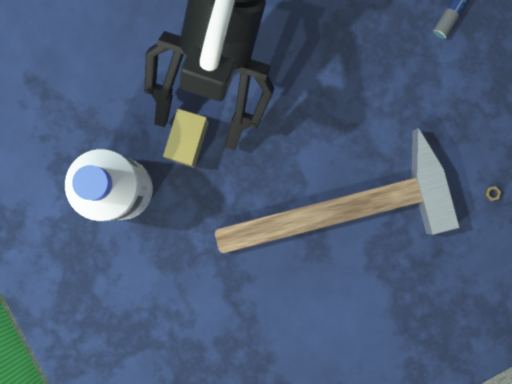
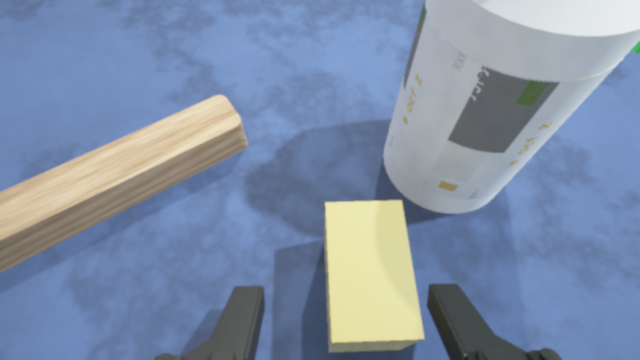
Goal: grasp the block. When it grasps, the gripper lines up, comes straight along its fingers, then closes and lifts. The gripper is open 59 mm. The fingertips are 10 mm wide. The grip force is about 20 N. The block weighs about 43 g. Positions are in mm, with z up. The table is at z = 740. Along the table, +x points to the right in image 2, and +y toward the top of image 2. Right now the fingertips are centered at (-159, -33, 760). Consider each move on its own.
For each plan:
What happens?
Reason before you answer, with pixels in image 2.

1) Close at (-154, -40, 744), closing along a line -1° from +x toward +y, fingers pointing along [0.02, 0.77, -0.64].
Open fingertips: (282, 322) and (434, 326)
Their height above the table: 4 mm
Way in: clear.
The fingers overlap it by 16 mm from their tips.
Width at the pads: 27 mm
Once gripped, the pads press on it head-on.
Weight: about 43 g
Center of mass: (364, 278)
The pads can hold that.
Answer: It's held firmly, and lifts cleanly.

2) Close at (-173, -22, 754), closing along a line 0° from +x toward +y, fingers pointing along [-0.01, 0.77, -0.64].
Open fingertips: (234, 271) and (385, 270)
Their height above the table: 14 mm
Way in: a finger hits the block at (407, 339).
Answer: A finger hits the block on the way in.

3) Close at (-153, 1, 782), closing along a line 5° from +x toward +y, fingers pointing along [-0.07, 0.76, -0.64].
Open fingertips: (281, 192) and (445, 179)
Their height above the table: 42 mm
Way in: clear.
Between the pads: nothing. They close 1 mm to the side of it.
Answer: The fingers miss it, and close on air.
